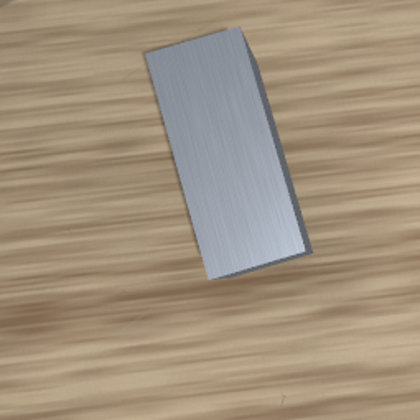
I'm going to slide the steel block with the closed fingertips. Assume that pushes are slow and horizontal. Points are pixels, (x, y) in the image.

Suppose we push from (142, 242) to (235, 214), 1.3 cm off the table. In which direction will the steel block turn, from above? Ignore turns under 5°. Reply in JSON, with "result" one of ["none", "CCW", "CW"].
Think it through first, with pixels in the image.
In the image, it goes mostly right.
The center of mass is at (235, 161).
The push's line passes below the center of mass.
Pushing right, below the center of mass, turns it counterclockwise.
Answer: {"result": "CCW"}
